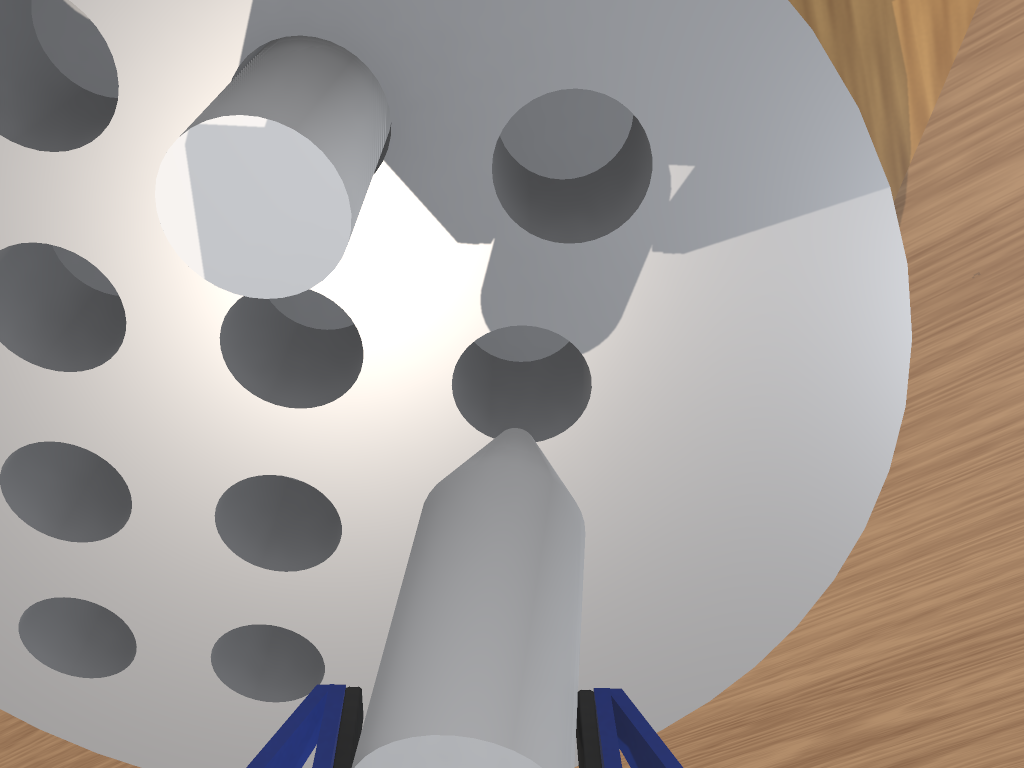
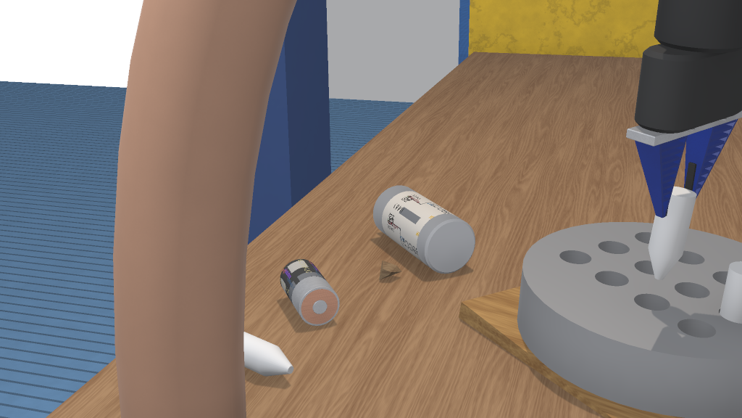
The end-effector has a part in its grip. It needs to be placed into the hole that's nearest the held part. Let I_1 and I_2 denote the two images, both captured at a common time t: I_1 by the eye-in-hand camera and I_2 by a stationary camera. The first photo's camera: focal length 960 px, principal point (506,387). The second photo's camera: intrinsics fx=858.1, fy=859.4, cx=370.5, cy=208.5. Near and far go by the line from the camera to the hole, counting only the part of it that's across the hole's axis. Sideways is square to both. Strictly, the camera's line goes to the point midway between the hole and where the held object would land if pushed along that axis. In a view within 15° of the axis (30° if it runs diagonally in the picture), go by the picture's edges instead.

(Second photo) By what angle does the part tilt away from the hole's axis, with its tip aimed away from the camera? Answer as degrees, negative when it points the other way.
-4.2

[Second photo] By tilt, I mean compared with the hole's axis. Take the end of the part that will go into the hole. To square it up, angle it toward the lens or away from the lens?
Away from the lens
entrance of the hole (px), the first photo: (521,386)
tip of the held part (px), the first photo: (516,443)
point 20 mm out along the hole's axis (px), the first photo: (521,457)
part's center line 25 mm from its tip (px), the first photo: (498,553)
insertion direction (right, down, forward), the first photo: [0.01, -0.54, 0.84]
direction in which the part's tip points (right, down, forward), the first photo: [0.10, -0.53, 0.84]
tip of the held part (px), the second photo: (659,278)
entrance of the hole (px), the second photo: (651,302)
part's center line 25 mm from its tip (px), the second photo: (666,244)
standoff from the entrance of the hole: 19 mm
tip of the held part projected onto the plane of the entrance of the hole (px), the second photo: (654,302)
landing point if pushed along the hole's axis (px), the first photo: (516,378)

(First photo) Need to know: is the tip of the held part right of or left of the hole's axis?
left

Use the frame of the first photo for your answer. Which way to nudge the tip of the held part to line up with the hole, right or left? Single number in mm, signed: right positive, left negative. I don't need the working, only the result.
1
